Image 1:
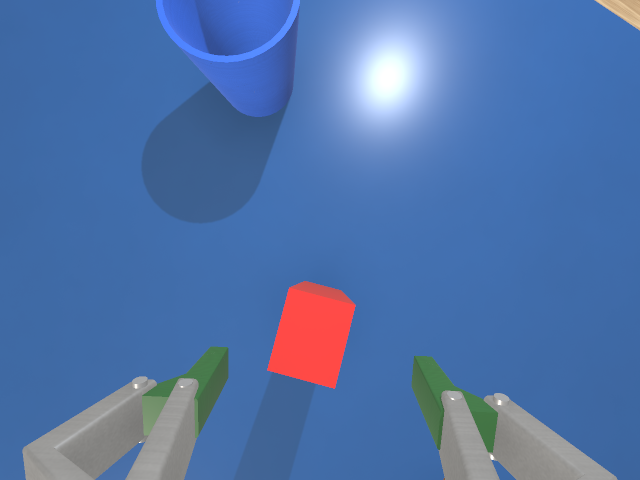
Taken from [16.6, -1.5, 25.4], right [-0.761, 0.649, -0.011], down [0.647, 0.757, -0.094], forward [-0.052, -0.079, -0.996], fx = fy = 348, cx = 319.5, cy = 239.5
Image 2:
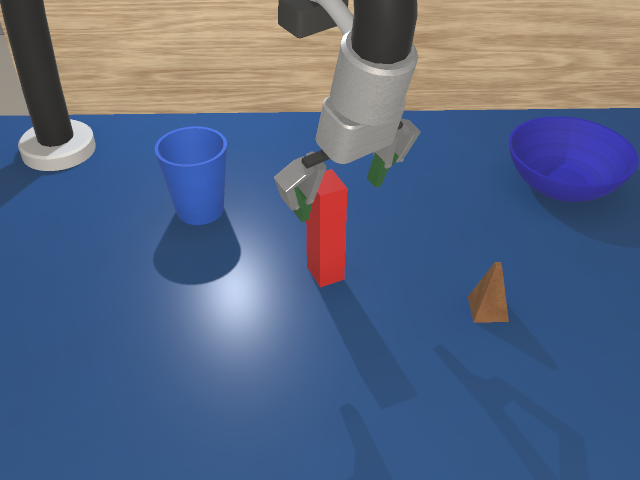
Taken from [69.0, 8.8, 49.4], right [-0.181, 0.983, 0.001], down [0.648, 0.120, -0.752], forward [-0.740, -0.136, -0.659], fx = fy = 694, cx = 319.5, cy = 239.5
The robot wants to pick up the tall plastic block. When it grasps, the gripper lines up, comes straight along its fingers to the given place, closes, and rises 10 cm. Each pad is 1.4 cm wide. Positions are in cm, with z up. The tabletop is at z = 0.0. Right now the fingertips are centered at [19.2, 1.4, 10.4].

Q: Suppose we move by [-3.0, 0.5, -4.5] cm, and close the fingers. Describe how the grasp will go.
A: A finger hits the tall plastic block on the way in.

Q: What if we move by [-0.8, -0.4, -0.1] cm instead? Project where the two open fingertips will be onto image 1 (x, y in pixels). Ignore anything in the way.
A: [237, 342] and [419, 351]

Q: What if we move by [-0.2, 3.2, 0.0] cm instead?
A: [279, 419] and [467, 429]

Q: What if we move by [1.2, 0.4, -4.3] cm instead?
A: [237, 362] and [380, 368]

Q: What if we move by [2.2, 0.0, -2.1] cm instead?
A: [205, 381] and [367, 389]
